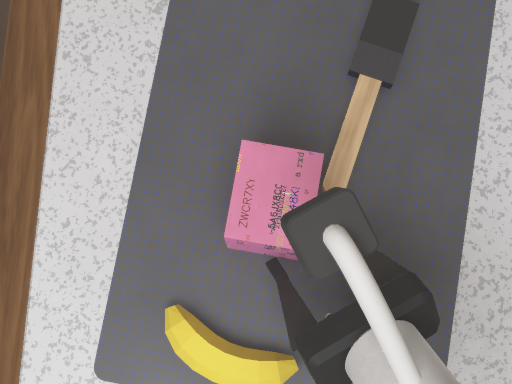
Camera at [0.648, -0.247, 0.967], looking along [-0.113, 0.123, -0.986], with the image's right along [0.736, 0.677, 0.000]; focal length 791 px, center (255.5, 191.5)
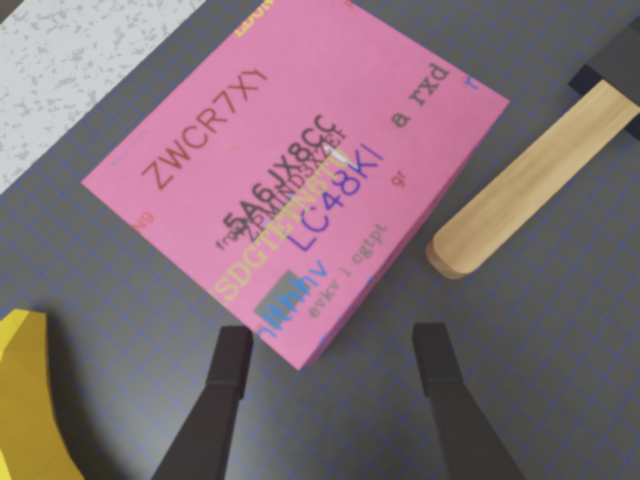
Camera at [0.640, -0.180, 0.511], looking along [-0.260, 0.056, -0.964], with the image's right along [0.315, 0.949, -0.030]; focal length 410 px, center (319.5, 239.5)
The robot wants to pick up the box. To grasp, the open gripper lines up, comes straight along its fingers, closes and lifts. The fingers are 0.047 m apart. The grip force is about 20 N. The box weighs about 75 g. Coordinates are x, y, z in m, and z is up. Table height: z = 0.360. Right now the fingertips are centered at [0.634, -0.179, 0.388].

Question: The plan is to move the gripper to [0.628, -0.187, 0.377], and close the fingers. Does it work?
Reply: No

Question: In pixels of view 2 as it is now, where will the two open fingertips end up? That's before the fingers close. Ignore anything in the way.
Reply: [230, 325] and [375, 322]

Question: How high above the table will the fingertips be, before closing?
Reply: 0.017 m

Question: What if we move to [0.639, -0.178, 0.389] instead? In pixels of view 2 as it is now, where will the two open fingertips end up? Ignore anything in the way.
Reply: [257, 351] and [420, 348]

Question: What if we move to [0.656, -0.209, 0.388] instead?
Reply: [169, 445] and [338, 443]
